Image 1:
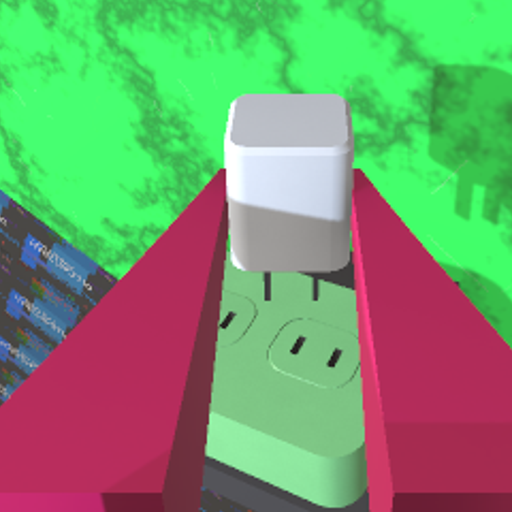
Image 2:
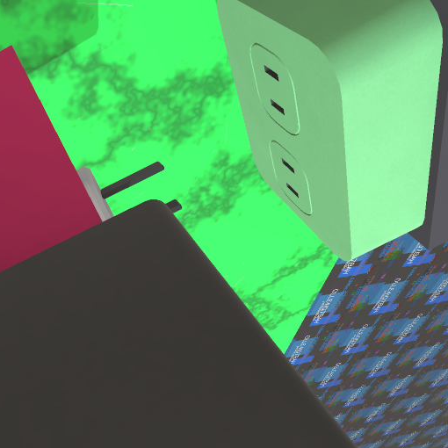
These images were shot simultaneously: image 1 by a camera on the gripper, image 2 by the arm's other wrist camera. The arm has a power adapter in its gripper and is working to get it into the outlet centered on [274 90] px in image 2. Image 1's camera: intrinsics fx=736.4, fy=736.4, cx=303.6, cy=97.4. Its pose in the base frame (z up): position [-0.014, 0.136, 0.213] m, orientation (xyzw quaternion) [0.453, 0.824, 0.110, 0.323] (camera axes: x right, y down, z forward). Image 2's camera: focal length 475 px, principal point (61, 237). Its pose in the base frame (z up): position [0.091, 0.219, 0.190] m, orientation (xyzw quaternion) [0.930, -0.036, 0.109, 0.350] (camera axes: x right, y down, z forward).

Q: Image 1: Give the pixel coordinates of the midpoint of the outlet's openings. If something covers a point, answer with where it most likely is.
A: (316, 351)
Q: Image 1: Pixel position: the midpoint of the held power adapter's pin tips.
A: (291, 293)
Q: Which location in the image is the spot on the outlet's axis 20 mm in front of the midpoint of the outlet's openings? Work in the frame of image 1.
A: (313, 306)
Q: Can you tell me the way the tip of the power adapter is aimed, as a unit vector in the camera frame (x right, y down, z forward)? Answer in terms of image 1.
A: [0.00, 0.87, 0.49]
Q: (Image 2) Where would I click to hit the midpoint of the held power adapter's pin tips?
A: (170, 184)
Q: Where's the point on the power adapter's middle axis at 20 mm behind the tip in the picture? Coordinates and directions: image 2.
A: (107, 215)
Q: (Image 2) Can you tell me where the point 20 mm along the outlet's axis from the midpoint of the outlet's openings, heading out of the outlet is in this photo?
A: (213, 124)
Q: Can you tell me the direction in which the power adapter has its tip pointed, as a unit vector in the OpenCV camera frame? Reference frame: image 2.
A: [0.89, -0.43, -0.15]
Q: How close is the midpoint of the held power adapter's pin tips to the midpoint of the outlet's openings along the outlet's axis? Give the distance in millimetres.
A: 41.4 mm
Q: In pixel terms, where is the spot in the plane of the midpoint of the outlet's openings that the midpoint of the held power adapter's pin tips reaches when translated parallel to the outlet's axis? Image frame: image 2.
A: (307, 109)
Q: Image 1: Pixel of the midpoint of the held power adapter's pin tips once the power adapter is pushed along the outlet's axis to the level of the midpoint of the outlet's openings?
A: (298, 394)
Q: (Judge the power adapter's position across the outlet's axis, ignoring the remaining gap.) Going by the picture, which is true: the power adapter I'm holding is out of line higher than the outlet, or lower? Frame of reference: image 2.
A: lower
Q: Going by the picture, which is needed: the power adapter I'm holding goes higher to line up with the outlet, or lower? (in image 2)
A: higher
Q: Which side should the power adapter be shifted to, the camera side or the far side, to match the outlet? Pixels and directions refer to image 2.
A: The far side, 13.8 mm.
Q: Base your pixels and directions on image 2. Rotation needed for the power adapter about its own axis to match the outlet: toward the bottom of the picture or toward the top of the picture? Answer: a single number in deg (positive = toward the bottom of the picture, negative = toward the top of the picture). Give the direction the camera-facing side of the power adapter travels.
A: 25.6
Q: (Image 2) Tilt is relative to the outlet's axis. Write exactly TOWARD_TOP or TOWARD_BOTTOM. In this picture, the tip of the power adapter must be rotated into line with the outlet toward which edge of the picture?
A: TOWARD_TOP
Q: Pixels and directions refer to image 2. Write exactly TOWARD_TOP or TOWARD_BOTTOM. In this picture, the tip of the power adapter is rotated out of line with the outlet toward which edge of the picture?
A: TOWARD_BOTTOM
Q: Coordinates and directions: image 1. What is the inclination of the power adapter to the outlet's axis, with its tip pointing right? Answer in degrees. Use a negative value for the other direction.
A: -2.5
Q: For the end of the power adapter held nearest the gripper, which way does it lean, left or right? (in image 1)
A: right
